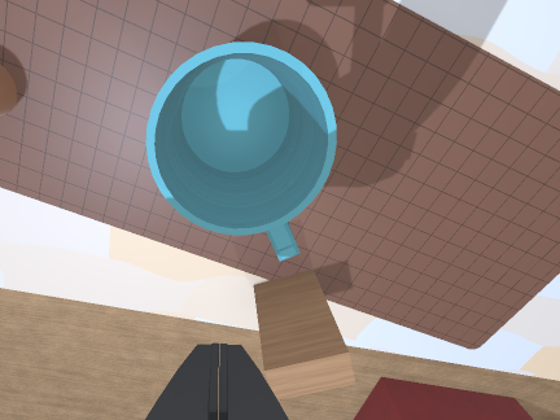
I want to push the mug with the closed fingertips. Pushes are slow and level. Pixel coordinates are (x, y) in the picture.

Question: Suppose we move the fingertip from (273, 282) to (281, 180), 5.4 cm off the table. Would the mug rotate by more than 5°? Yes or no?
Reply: Yes
